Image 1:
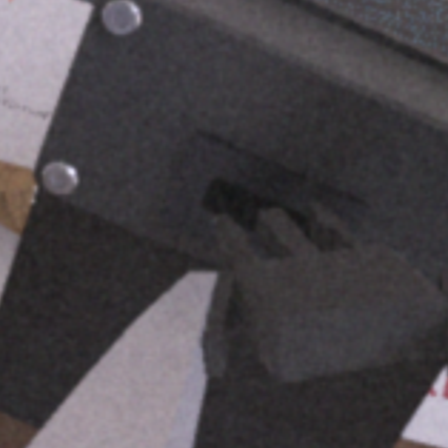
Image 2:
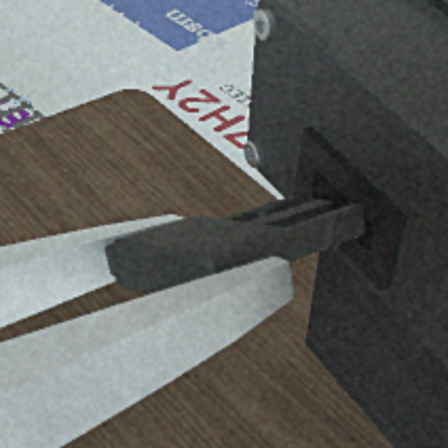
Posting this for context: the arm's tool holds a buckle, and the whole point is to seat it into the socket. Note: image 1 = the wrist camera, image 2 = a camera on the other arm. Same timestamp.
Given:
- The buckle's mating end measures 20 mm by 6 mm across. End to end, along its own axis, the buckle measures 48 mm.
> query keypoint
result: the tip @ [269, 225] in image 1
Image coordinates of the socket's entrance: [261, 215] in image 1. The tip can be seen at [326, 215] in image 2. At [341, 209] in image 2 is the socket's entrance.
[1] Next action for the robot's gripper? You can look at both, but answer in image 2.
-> Swing the buckle's tail end 21° away from the viewer, pivoting on its tip. Turn it 25° clockwise, as seen from its tail end. Move the buckle 1.9 mm away from the viewer. Then guide it straight in.
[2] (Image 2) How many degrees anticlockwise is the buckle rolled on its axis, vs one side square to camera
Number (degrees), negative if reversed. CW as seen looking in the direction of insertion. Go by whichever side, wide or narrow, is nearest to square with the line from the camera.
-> -21
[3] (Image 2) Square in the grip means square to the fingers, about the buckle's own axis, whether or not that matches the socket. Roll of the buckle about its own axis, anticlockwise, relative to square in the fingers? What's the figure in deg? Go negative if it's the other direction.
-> 1
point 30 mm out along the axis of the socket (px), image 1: [242, 307]
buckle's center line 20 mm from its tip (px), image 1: [302, 265]
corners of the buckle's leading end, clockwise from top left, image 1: [215, 214], [319, 201], [320, 235], [217, 248]
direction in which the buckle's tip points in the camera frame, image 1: [-0.33, -0.18, 0.92]
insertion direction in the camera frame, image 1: [0.00, -0.34, 0.94]
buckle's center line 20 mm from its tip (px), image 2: [263, 236]
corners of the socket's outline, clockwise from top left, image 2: [314, 166], [374, 226], [368, 253], [310, 194]
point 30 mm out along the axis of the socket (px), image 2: [214, 255]
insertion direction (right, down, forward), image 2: [0.84, -0.36, 0.41]
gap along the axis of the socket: 4.7 mm
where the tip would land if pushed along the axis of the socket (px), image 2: [345, 208]
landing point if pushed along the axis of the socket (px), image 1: [271, 212]
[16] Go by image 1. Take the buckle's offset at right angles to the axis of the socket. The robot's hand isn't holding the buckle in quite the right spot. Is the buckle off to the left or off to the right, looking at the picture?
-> It's off to the right.
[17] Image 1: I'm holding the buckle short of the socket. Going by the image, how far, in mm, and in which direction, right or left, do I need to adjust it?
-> 1.6 mm, left
